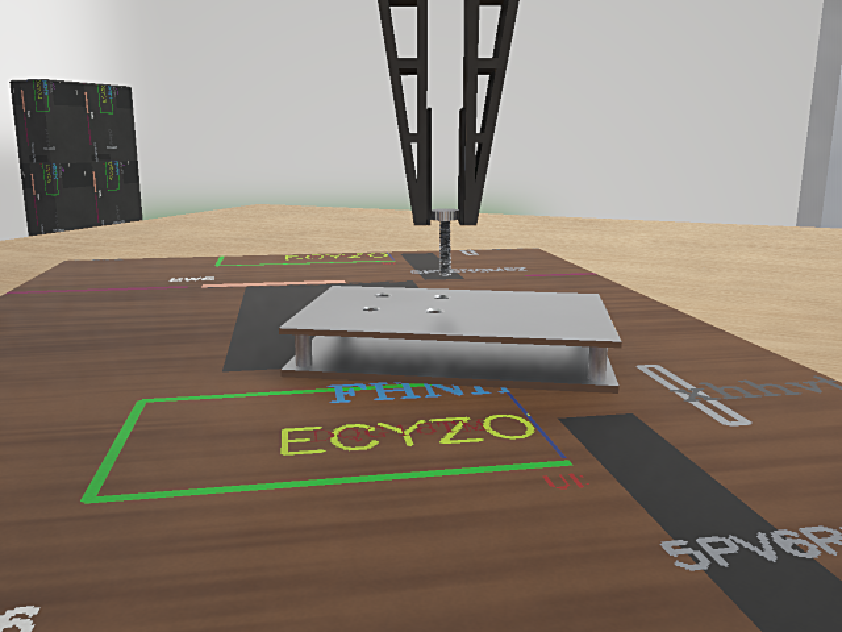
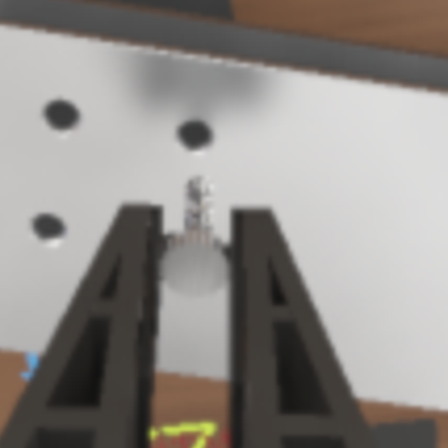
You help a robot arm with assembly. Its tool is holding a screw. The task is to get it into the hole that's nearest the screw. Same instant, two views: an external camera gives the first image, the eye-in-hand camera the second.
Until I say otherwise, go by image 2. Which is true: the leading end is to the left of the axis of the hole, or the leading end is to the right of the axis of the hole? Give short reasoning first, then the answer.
Leading end at (199, 186), hole at (194, 137)
Gap along the axis ≈ 8.6 mm
Pushed straight in, it lands at (200, 158)
Its miss has a component of 6.8 px to the right
Scale that way ≈ 6.46 px/mm
Offset = 6.8 / 6.46 = 1.1 mm
=> Right
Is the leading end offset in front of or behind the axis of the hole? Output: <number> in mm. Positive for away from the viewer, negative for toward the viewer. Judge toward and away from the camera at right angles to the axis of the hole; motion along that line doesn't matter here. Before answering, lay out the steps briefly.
Image 2: leading end at (199, 186), hole at (194, 137)
Image 1: leading end at (445, 274), hole at (441, 297)
Let g be the gap along the axis, d the offset away from image 2's camera, and s the offset to the right in image 2
s ≈ 1.1 mm
In image 2 it looks 7.3 mm out along the axis: 0.48 g + 0.88 d = 7.3
In image 1 it looks 7.6 mm out along the axis: 0.98 g - 0.22 d = 7.6
Solving: g = 8.6 mm, d = 3.6 mm
=> 3.6
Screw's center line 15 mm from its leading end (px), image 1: (445, 230)
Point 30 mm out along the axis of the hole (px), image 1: (442, 209)
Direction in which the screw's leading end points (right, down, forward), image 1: [0.02, 0.97, 0.24]
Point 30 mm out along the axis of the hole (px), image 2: (190, 245)
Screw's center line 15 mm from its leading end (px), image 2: (196, 242)
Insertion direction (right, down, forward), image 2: [0.02, -0.52, 0.85]
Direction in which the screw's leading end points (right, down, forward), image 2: [0.04, -0.53, 0.85]
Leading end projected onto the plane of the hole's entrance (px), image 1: (444, 299)
